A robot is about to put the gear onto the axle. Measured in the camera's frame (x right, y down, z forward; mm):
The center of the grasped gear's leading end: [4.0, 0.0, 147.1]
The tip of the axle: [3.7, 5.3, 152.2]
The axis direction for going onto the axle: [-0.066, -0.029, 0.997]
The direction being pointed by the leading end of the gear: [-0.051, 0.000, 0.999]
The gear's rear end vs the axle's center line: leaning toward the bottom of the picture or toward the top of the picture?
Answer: Up

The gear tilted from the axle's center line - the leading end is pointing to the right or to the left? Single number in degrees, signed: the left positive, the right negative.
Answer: -1

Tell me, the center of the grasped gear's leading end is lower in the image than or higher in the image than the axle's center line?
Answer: Higher
